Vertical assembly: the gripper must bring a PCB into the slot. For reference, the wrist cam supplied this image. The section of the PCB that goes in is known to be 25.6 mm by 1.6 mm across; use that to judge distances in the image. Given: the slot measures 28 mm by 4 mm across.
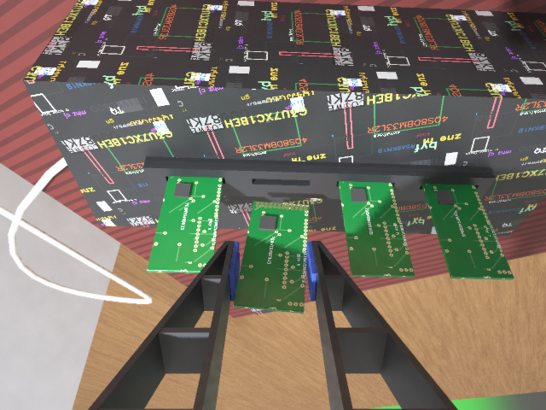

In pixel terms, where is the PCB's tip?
[281, 204]
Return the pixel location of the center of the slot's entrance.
[281, 182]
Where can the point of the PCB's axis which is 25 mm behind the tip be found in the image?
[276, 245]
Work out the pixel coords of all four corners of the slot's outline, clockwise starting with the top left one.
[251, 178], [310, 180], [309, 185], [251, 184]
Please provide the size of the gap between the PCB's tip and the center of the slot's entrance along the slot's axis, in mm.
12
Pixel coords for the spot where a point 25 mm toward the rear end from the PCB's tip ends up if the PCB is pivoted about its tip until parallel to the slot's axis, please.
[281, 250]
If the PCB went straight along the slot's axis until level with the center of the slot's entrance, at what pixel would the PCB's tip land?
[281, 184]
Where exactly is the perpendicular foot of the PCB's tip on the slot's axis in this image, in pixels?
[281, 202]
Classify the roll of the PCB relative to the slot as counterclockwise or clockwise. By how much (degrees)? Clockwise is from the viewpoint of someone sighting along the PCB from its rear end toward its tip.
2° counterclockwise
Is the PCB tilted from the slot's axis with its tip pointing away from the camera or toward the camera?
Away
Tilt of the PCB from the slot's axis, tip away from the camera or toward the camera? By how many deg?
8° away
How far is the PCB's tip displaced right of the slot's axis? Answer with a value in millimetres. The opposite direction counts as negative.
0
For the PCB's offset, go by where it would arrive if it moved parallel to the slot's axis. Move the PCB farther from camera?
No
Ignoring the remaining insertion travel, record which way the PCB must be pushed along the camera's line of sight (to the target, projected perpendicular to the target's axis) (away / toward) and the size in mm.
Toward, 1 mm
